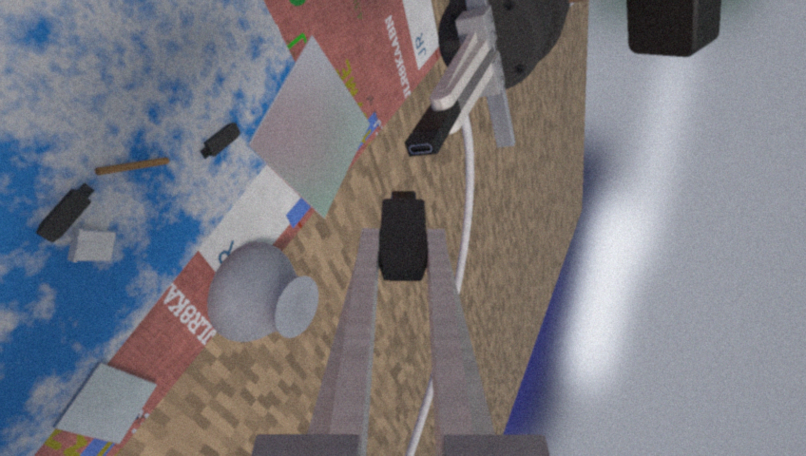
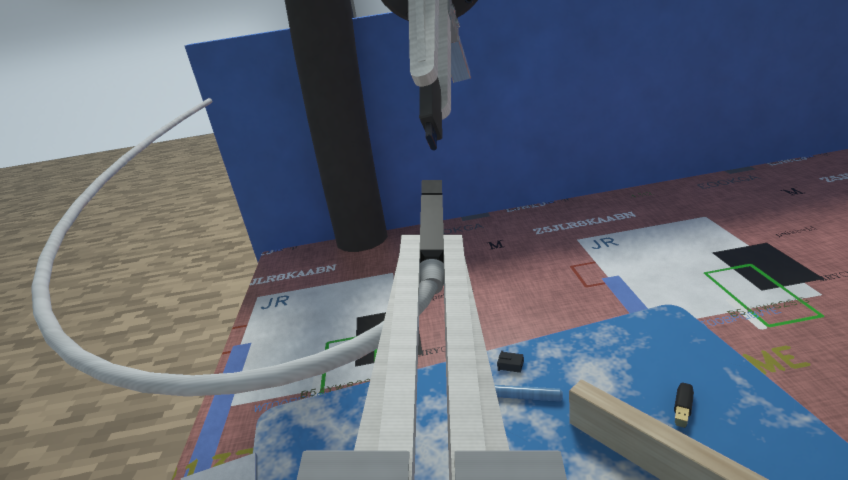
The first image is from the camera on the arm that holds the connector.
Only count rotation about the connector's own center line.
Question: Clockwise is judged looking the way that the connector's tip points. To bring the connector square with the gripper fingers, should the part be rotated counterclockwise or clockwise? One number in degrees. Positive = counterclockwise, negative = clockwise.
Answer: 0
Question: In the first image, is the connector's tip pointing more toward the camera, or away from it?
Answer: away
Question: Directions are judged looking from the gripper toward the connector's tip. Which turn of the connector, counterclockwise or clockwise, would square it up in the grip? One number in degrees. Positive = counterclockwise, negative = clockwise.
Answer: 0
